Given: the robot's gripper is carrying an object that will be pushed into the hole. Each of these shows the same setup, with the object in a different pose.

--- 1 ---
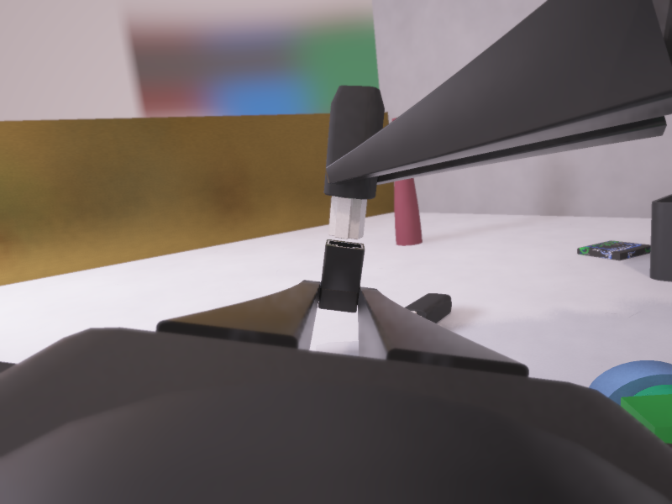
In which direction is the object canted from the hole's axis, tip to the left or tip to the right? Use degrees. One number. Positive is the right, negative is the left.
2
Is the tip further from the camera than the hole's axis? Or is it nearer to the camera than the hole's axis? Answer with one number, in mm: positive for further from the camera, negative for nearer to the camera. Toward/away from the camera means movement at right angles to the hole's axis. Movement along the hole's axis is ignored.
1.6
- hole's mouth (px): (345, 244)
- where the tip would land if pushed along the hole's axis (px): (345, 243)

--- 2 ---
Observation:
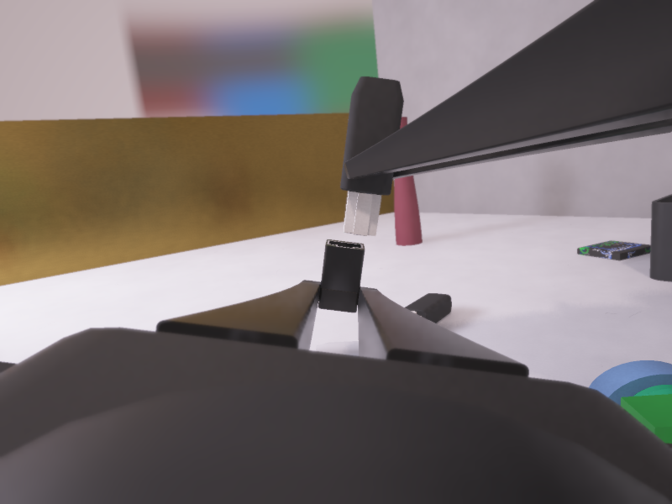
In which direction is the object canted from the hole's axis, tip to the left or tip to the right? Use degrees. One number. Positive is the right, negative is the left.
0
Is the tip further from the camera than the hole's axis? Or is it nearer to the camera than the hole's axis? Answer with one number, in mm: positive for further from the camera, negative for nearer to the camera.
-2.8
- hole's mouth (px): (345, 244)
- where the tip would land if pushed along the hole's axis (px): (357, 247)

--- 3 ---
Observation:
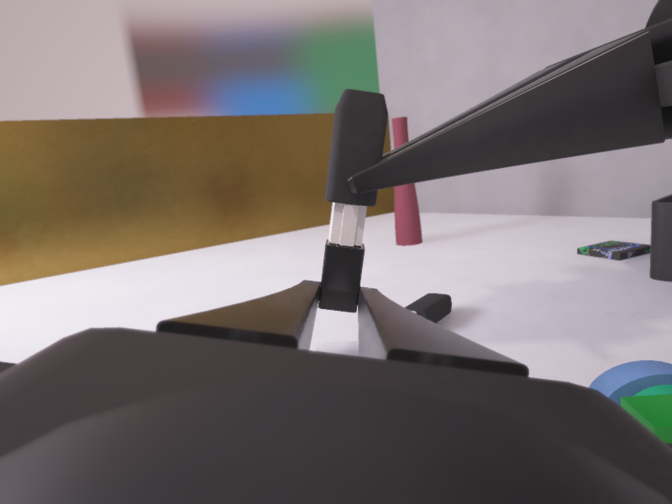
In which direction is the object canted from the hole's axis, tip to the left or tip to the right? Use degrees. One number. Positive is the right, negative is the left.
0
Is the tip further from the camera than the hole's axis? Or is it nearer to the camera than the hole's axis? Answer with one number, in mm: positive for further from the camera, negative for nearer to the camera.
-2.2
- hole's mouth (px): (345, 244)
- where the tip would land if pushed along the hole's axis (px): (344, 245)

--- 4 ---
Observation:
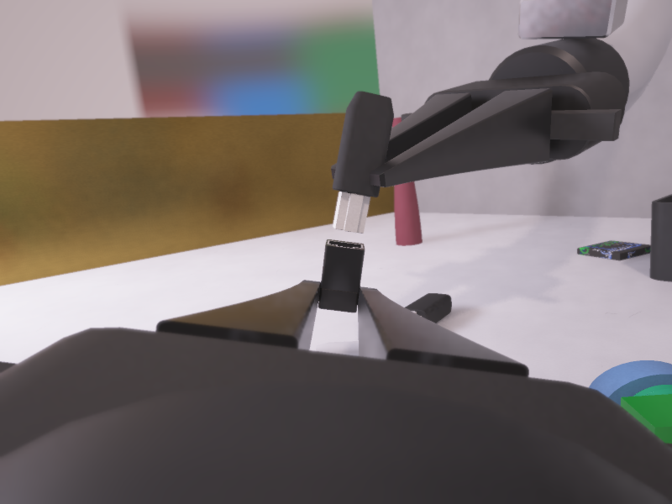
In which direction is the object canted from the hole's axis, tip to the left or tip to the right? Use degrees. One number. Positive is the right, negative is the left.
-3
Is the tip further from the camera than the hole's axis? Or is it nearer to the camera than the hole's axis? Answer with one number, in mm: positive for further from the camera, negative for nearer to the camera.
14.0
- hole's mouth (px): (345, 244)
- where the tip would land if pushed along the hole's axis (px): (346, 238)

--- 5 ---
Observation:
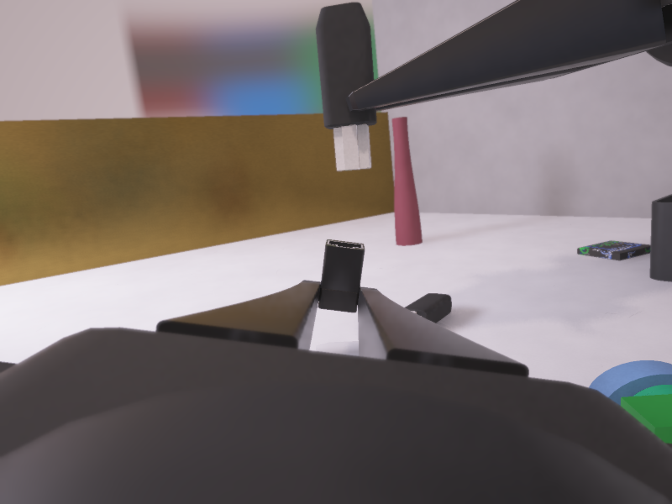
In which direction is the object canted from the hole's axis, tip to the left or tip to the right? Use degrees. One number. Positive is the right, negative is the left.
12
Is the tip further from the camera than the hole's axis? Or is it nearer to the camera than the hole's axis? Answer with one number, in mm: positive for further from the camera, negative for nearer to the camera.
-1.5
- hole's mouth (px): (345, 244)
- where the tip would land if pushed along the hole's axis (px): (344, 245)

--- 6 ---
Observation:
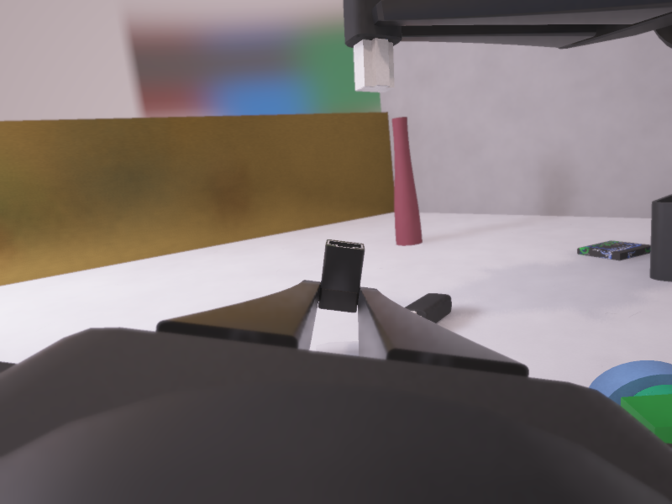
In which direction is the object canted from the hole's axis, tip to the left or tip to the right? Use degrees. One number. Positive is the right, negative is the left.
10
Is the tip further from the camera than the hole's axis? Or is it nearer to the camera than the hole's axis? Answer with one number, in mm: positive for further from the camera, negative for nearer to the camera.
-2.3
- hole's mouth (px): (345, 244)
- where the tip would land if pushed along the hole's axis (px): (354, 246)

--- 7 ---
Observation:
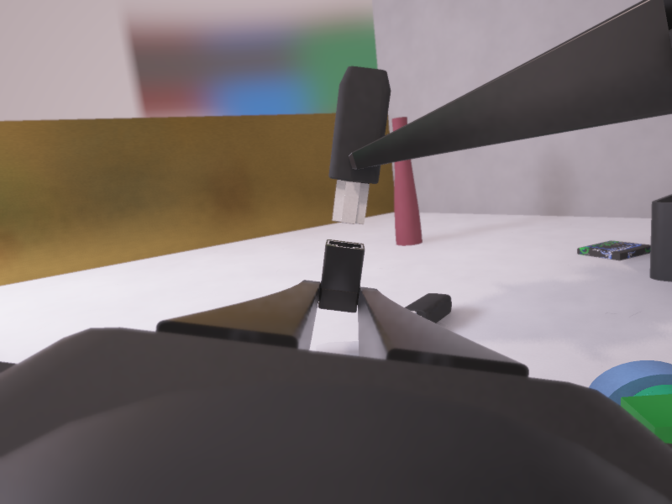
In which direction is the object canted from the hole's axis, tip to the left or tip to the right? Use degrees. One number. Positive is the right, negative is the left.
0
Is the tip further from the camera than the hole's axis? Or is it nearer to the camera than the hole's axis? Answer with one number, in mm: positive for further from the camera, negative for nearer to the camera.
0.0
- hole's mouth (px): (345, 244)
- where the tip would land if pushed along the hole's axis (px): (345, 244)

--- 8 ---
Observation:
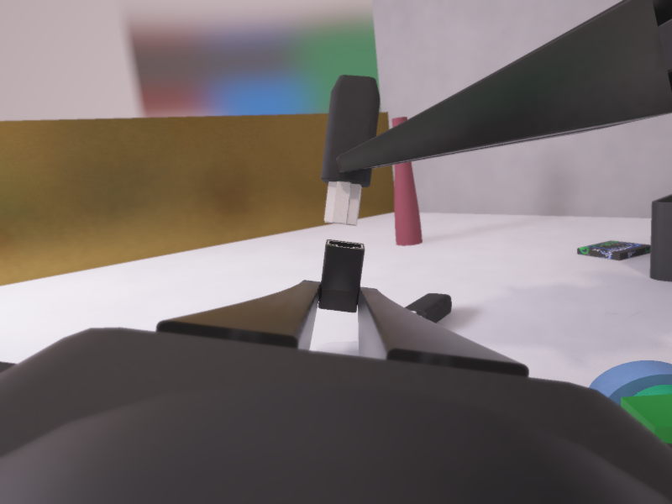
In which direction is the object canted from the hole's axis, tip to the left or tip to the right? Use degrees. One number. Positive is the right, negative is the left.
0
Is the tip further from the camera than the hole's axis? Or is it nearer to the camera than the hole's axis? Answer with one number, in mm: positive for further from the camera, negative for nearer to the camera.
0.1
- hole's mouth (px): (345, 244)
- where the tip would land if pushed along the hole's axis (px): (338, 243)
